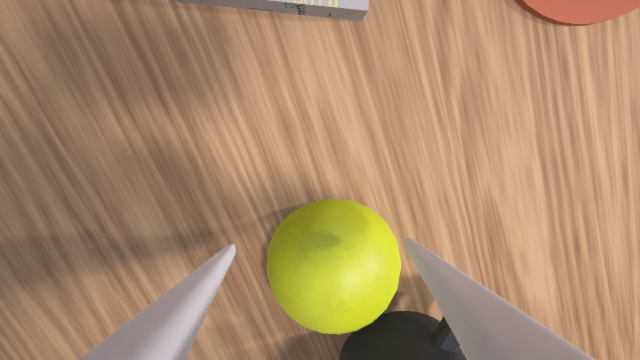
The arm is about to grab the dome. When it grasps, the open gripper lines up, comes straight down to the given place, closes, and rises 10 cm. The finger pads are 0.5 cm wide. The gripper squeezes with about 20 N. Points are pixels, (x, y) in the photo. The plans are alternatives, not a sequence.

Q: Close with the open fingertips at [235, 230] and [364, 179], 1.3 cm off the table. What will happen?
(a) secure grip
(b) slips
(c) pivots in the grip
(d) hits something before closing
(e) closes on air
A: e

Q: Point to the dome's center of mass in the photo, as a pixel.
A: [334, 274]

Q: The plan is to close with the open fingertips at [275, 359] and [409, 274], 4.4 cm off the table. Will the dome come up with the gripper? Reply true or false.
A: false
